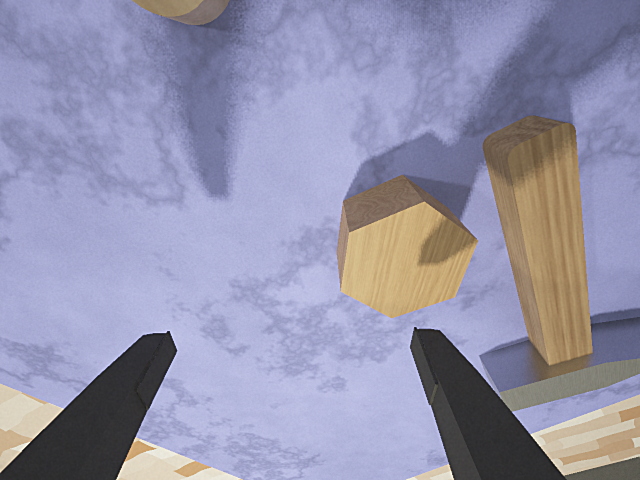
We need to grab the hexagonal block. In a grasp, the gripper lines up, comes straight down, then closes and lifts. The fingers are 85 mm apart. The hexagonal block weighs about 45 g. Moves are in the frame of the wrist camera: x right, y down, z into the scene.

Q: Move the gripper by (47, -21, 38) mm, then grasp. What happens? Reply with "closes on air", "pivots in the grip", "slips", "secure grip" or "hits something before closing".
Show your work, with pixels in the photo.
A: Open fingertips: (309, 271) and (483, 268)
Their height above the table: 17 mm
Way in: clear.
The fingers overlap it by 15 mm from their tips.
Width at the pads: 52 mm
Once gripped, the pads press on it head-on.
Weight: about 45 g
Center of mass: (397, 247), 13 mm horizontally from the middle of where it's gripped
The pads can hold that.
Answer: secure grip

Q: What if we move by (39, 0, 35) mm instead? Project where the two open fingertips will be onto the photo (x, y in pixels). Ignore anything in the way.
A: (292, 315) and (469, 312)

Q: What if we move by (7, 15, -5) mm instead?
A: (188, 389) and (437, 384)

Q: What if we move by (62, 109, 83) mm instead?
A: (334, 464) and (466, 462)
